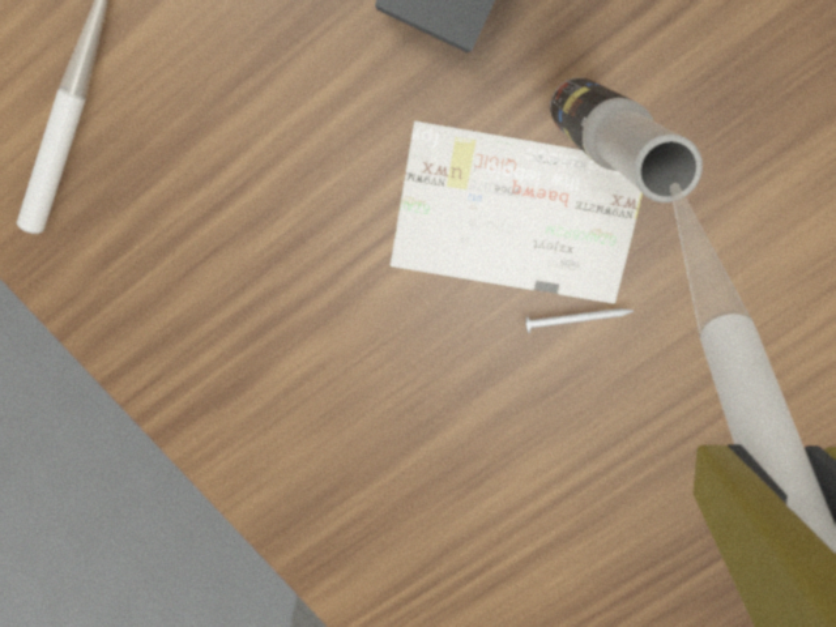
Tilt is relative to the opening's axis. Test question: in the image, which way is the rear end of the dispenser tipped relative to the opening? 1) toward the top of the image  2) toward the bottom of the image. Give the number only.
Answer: 2
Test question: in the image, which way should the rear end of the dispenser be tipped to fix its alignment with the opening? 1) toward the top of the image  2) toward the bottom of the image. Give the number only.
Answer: 1
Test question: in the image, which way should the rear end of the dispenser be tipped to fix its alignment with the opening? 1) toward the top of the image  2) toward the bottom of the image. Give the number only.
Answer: 1
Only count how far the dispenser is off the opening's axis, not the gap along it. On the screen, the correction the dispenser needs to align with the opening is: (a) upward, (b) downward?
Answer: (a) upward
